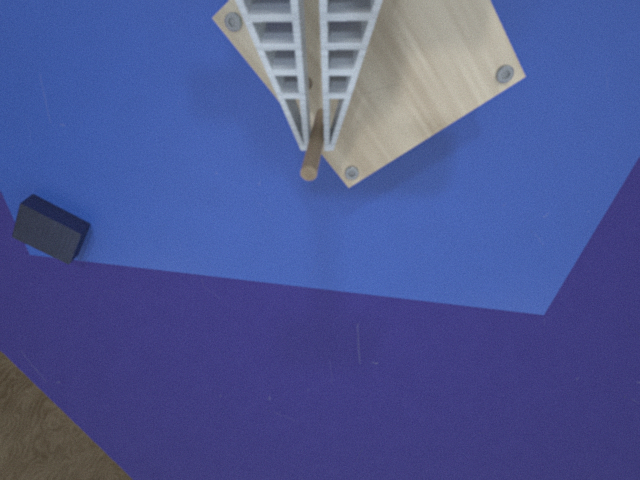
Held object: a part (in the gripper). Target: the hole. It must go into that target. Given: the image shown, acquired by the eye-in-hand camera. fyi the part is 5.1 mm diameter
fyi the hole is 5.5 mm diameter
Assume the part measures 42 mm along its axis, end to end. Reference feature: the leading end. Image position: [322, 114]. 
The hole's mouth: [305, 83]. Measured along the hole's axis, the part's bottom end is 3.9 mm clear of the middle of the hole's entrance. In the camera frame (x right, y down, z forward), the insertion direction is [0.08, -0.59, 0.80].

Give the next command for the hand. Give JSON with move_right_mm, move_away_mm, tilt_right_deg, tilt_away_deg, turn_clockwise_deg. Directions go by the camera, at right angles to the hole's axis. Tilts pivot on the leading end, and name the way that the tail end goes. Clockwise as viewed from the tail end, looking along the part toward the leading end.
{"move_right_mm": -9.6, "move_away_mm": -7.4, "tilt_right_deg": 0, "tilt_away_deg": -6, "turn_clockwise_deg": 0}
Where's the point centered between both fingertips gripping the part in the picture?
[317, 141]
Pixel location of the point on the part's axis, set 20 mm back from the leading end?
[316, 139]
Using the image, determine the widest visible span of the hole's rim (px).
15
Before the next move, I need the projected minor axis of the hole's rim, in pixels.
14
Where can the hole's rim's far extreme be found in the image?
[303, 90]
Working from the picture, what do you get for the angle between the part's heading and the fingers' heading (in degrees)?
79
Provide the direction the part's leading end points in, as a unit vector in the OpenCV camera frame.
[0.11, -0.66, 0.74]
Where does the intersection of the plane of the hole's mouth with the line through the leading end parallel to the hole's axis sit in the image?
[323, 110]
